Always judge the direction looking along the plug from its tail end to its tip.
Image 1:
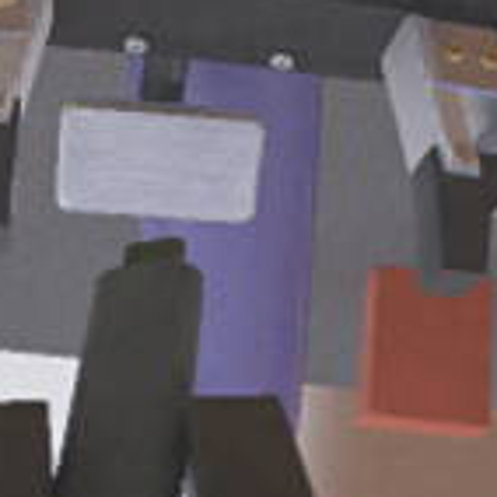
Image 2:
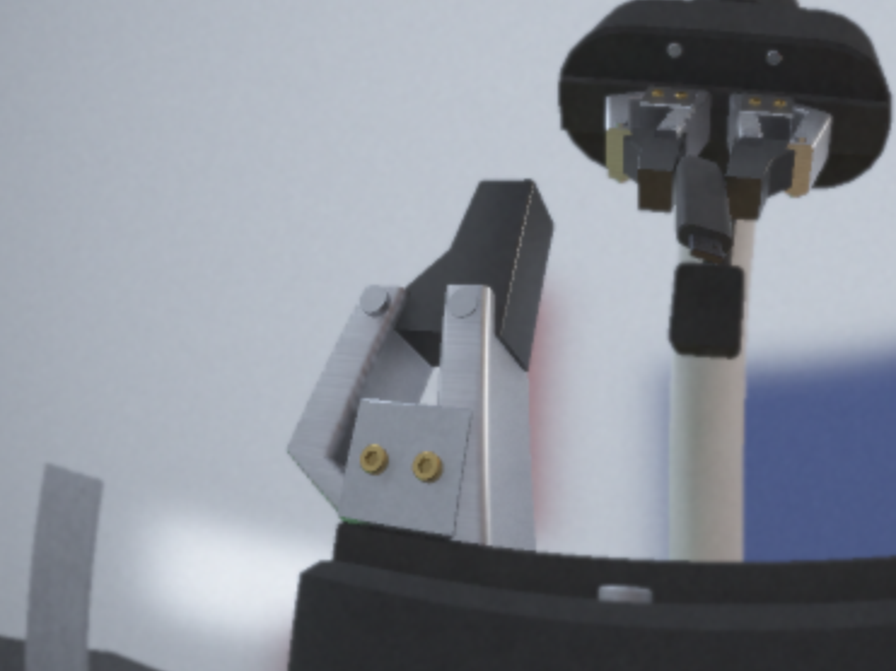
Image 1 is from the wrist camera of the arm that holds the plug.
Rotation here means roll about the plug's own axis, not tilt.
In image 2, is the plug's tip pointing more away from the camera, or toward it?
toward
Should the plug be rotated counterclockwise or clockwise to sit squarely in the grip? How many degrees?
clockwise, 19 degrees
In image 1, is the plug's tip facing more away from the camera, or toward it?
away
